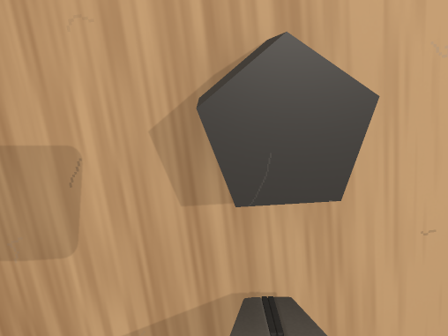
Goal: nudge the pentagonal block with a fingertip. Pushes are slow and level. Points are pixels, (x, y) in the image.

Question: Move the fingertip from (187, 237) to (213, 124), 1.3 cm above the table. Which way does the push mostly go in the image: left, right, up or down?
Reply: up

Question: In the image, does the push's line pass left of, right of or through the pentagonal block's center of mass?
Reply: Left of it

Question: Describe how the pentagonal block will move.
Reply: It slides, and turns clockwise by about 20° (seen from above).
